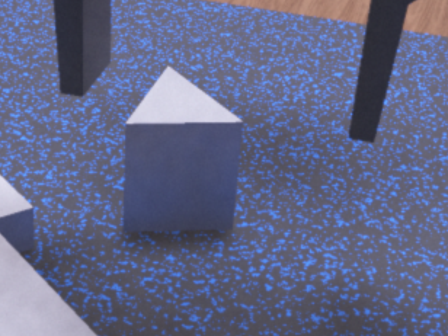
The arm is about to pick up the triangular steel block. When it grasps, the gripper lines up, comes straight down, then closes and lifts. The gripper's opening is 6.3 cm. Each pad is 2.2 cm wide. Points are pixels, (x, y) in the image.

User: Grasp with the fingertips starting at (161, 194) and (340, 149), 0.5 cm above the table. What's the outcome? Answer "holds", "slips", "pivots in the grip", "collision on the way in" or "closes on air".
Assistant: collision on the way in
